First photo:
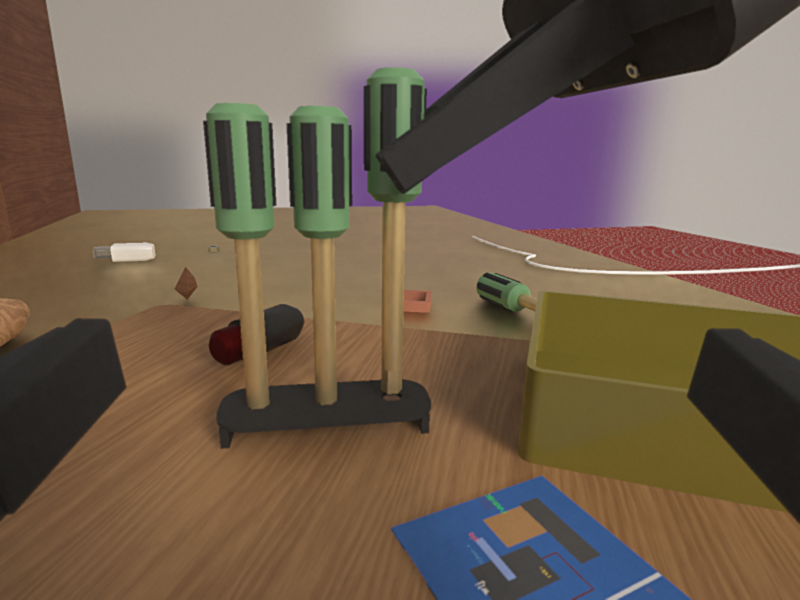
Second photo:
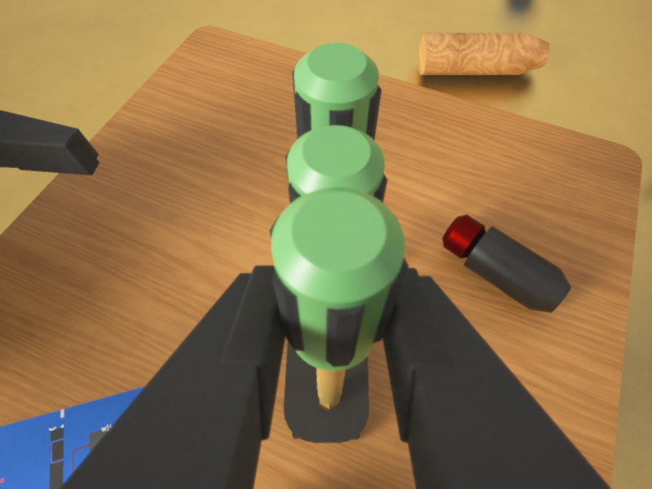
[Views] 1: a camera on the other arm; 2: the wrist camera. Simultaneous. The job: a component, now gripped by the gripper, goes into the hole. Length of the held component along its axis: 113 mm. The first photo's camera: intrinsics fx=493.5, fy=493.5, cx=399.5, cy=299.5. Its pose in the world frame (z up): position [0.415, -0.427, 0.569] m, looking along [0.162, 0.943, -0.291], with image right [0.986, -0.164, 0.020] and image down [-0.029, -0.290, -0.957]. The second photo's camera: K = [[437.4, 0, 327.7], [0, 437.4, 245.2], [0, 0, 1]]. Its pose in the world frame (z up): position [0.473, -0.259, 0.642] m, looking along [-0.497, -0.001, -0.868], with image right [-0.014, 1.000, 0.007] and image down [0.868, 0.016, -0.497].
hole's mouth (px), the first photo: (391, 395)
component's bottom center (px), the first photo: (391, 390)
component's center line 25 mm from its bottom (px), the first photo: (392, 329)
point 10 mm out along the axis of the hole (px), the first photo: (392, 372)
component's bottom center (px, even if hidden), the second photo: (329, 397)
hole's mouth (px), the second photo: (329, 399)
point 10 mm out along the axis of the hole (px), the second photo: (329, 393)
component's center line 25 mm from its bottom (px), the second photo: (330, 381)
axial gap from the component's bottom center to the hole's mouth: 2.2 mm
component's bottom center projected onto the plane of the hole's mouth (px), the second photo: (329, 398)
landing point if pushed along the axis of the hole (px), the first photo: (391, 395)
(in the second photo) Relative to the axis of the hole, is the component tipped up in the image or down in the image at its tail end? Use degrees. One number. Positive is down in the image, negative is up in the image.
0
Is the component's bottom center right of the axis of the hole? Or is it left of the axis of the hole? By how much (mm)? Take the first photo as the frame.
0.1 mm left
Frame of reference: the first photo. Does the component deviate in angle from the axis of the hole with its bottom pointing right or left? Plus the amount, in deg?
0°
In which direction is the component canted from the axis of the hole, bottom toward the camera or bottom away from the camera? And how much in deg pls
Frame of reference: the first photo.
0°
